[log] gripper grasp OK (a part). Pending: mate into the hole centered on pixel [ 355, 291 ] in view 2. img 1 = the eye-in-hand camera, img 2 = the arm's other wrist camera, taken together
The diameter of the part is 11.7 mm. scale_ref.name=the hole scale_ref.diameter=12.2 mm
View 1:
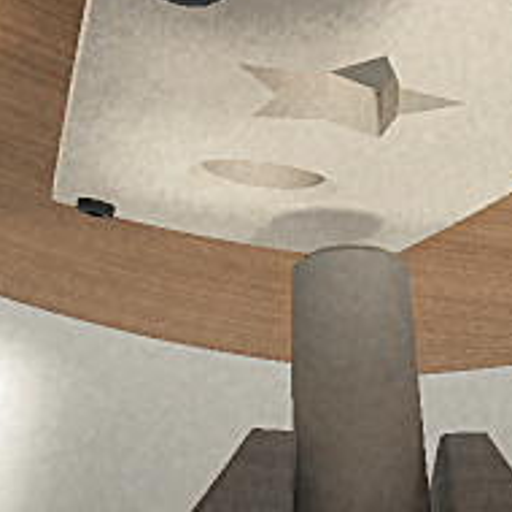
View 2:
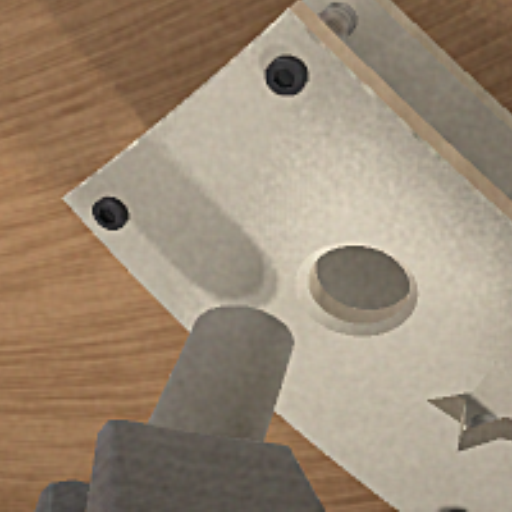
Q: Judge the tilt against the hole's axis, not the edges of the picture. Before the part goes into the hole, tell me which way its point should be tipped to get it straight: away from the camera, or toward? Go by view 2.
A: Away
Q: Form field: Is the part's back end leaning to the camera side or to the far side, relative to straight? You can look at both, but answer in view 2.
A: The back end leans 7° to the far side.
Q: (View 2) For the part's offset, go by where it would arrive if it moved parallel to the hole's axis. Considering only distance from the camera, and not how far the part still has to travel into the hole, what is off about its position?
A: It is too far from the camera
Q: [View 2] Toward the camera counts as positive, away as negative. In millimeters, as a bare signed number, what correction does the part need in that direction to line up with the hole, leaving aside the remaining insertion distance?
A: 8
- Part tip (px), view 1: (349, 262)
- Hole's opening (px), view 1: (262, 182)
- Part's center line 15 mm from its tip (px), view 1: (355, 392)
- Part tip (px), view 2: (245, 331)
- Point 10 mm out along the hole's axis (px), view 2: (330, 338)
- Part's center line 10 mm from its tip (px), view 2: (222, 391)
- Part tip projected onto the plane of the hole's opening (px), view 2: (264, 304)
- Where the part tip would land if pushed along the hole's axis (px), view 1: (352, 209)
